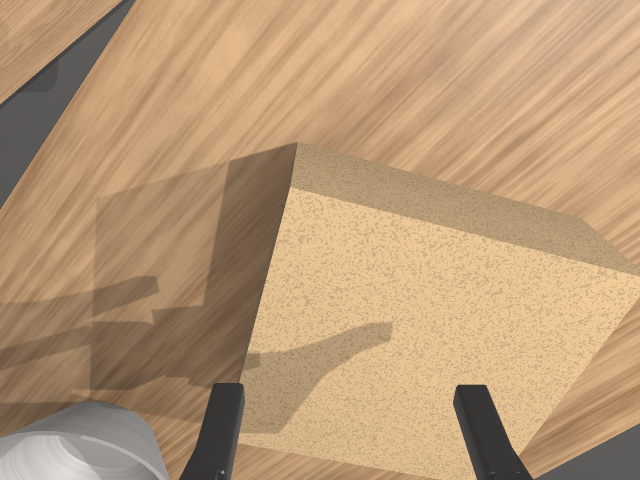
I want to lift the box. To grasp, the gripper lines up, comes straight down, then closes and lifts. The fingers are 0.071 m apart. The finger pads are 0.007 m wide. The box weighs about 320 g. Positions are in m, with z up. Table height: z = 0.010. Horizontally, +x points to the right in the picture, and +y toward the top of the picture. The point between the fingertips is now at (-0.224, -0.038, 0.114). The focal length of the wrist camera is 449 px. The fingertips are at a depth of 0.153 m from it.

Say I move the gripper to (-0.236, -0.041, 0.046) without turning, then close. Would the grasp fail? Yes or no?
Yes

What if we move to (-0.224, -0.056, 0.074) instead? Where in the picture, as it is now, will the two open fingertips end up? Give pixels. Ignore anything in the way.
(261, 350) and (424, 351)

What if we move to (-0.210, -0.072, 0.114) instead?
(288, 456) and (477, 457)
